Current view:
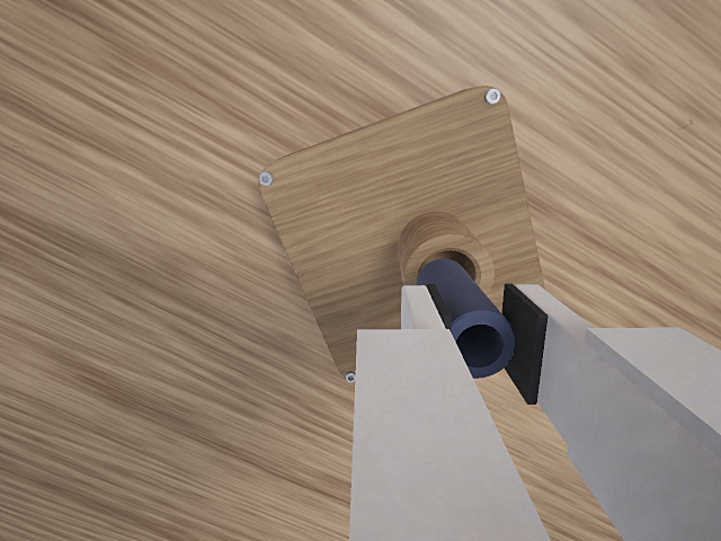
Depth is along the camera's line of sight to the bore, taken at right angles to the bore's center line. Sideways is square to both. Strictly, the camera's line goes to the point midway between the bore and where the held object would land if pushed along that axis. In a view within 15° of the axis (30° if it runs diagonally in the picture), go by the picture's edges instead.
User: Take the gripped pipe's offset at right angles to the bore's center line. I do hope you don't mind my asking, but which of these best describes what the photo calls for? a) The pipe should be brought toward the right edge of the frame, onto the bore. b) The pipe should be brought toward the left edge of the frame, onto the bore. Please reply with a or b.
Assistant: a
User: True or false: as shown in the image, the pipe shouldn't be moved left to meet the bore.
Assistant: True
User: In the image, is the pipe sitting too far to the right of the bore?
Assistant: No
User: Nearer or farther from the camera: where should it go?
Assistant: farther
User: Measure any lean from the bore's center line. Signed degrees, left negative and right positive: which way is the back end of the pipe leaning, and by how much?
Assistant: +3°
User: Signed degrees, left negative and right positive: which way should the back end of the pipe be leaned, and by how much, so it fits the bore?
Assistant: -3°
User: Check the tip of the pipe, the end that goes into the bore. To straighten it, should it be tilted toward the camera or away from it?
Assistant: Toward the camera
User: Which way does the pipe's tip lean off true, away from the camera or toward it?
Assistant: Away
